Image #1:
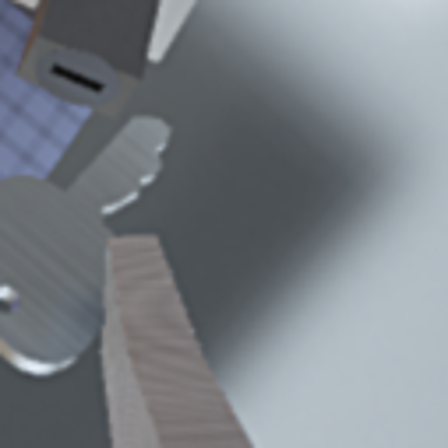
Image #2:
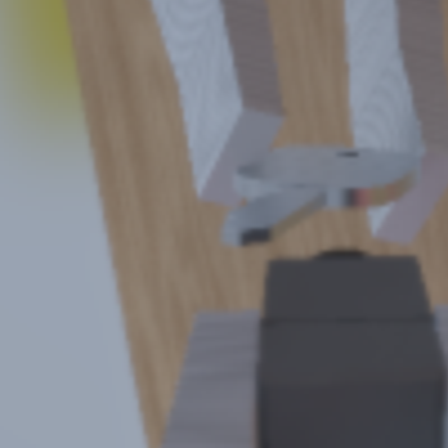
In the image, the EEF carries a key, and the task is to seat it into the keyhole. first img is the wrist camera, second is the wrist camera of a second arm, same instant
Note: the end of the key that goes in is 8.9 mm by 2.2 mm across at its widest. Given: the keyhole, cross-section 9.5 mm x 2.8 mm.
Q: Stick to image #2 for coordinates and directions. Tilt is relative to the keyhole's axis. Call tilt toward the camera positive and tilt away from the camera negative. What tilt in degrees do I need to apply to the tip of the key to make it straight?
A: +3°
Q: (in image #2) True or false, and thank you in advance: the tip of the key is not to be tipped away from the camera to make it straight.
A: True
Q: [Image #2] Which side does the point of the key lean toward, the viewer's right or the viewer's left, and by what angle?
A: The viewer's left, 22°
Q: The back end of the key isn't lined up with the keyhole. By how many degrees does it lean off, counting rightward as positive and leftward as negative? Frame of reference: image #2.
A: +22°
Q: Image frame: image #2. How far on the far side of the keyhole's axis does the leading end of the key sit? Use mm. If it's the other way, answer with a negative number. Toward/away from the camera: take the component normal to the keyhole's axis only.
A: -5.8
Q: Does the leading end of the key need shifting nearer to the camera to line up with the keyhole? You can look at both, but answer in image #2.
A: no
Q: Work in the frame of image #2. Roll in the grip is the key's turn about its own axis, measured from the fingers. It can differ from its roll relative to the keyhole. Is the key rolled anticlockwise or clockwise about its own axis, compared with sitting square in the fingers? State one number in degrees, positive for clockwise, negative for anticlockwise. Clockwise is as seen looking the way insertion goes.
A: 21
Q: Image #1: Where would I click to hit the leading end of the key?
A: (161, 127)
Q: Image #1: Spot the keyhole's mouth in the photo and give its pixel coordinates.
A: (77, 78)
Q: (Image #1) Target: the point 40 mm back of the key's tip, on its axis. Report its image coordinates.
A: (20, 285)
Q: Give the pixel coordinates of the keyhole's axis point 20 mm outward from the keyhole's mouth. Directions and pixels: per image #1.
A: (49, 171)
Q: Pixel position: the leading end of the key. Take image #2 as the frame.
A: (231, 237)
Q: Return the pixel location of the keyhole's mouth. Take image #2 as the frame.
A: (343, 303)
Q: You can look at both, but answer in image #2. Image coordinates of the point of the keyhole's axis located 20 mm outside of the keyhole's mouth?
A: (339, 260)
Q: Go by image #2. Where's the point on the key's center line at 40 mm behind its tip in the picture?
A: (337, 169)
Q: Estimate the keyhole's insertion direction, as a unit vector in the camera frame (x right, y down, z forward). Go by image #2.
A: [-0.09, 0.19, -0.98]
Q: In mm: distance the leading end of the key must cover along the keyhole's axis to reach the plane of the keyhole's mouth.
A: 8.1 mm
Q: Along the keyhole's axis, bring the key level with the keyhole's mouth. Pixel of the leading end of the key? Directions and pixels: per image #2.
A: (227, 254)
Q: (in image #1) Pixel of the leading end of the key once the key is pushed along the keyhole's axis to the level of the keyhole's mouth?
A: (170, 89)
